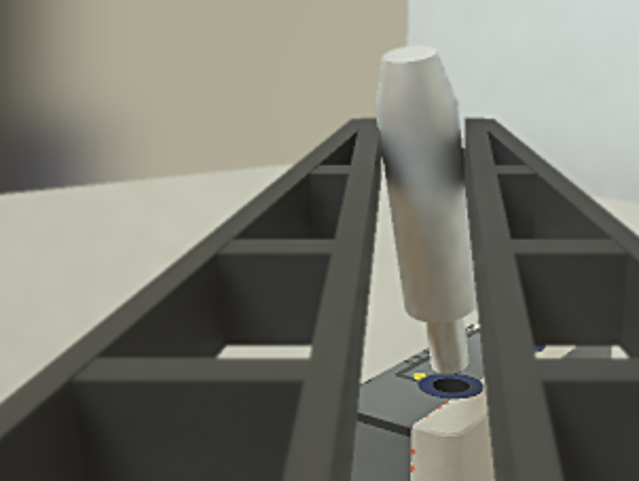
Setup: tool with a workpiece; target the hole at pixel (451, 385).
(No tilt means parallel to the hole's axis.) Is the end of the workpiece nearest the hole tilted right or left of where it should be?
right
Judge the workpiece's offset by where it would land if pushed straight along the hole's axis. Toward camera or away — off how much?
9.7 mm toward the camera.
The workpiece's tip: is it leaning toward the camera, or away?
away
